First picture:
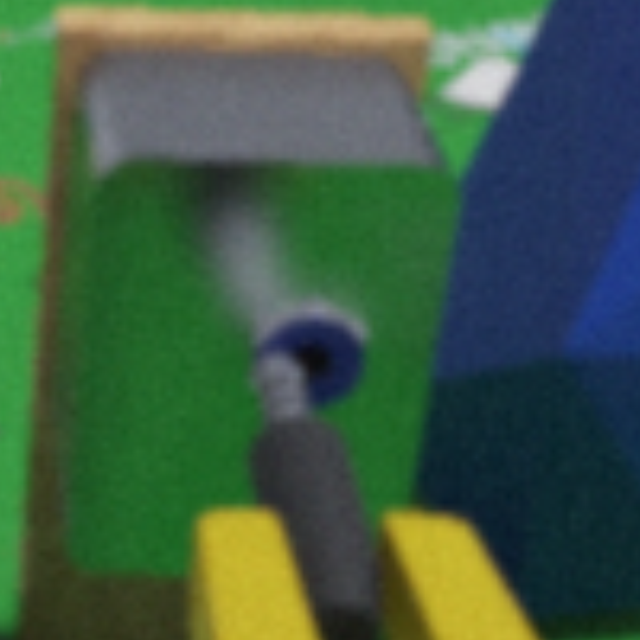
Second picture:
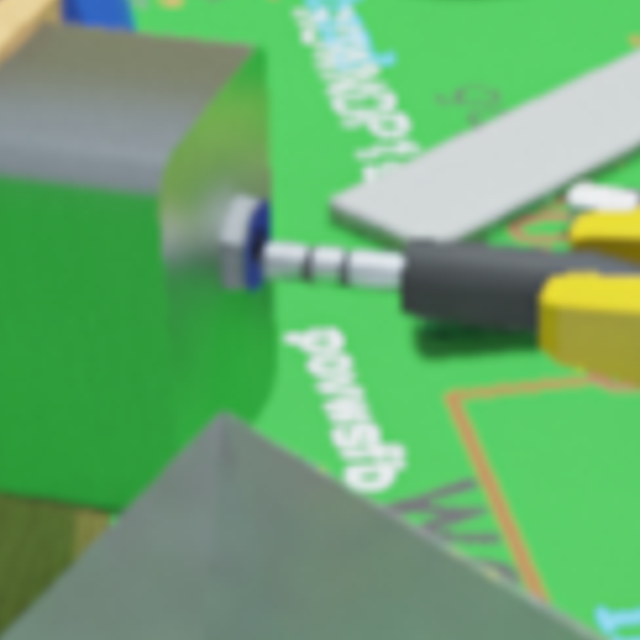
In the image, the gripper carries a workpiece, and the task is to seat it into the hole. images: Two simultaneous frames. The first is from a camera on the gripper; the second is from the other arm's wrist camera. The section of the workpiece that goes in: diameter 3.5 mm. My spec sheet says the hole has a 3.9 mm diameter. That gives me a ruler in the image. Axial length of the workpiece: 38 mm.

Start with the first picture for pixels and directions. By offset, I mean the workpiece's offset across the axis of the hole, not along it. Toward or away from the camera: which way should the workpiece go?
Away from the camera
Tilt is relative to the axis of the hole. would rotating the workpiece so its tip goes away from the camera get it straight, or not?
no
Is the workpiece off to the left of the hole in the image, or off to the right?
It's off to the left.
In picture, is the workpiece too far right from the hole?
No
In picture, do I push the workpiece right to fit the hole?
Yes
